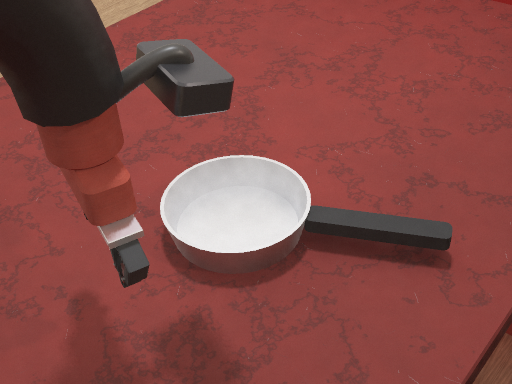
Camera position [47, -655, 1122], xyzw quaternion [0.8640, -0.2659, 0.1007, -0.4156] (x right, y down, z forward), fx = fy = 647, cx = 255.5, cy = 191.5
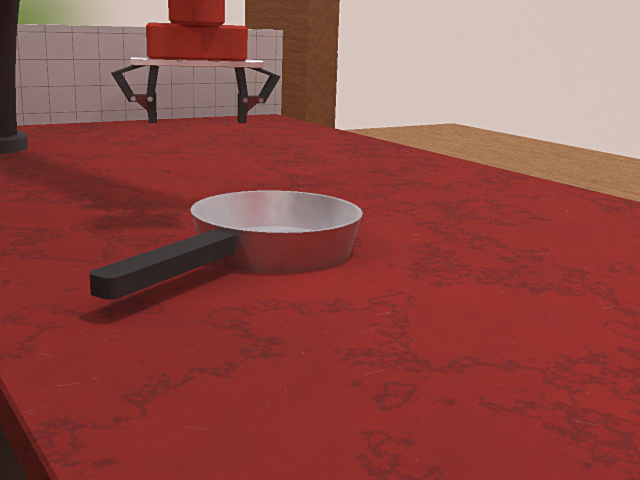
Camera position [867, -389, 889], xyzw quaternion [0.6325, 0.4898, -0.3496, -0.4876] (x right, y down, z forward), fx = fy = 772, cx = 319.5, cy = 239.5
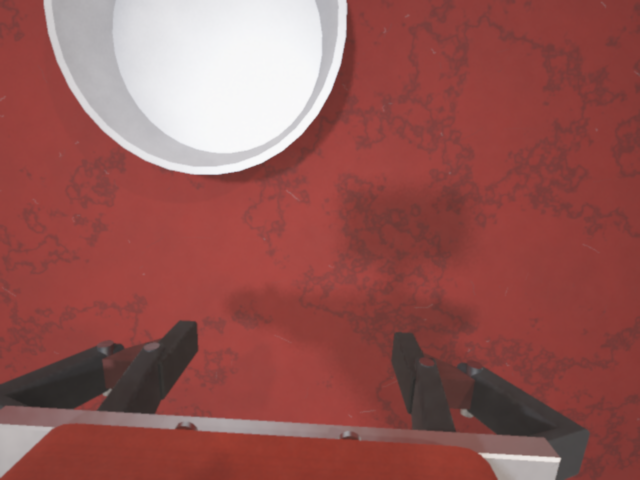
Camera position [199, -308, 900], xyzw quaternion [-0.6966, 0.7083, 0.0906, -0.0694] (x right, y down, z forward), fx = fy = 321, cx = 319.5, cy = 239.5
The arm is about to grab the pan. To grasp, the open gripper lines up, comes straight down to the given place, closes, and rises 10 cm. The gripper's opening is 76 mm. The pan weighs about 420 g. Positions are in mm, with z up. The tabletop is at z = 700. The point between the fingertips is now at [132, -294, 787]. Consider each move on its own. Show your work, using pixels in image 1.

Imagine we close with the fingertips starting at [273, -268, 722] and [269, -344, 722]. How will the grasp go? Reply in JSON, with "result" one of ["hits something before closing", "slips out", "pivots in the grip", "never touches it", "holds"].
Open fingertips: [254, 219] and [299, 269]
Their height above the table: 22 mm
Way in: clear.
The fingers overlap it by 13 mm from their tips.
Width at the pads: 8 mm
Once gripped, the pads press on it about 10° from head-on.
Weight: about 420 g
Center of mass: [248, 219], 58 mm horizontally from the middle of where it's gripped
That's more twist than the pads can resist.
Answer: {"result": "pivots in the grip"}

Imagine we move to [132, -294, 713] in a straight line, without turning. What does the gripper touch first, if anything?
Path of the gripper's tip: [111, 246] to [128, 311]
Height above the table: 87 mm to 13 mm
Nothing is in the way.
Answer: Nothing
